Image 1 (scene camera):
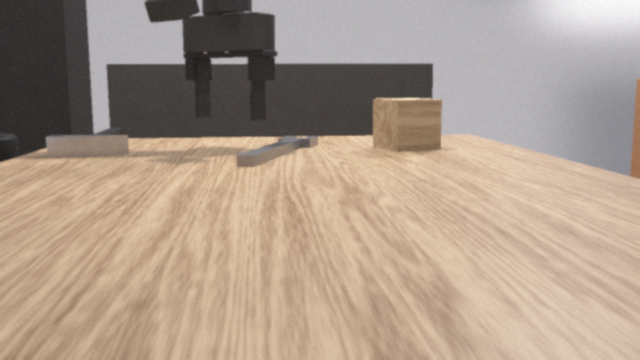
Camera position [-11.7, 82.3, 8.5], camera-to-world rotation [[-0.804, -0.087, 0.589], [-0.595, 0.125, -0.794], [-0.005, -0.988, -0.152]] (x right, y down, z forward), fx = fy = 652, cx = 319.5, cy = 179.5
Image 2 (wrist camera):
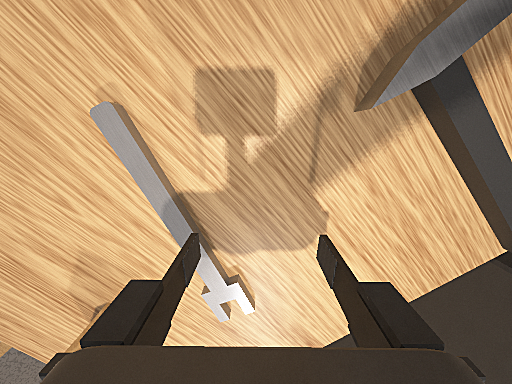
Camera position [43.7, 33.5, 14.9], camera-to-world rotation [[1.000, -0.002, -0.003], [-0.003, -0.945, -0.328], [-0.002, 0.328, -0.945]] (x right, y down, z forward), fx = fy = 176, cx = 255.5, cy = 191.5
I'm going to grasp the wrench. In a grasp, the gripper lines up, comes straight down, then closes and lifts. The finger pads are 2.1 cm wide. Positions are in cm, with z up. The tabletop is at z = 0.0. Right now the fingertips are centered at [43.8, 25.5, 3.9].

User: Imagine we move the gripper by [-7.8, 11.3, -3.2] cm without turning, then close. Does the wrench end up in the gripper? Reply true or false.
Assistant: false

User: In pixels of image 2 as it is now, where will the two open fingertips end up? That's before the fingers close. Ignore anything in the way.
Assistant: [84, 80] and [208, 82]
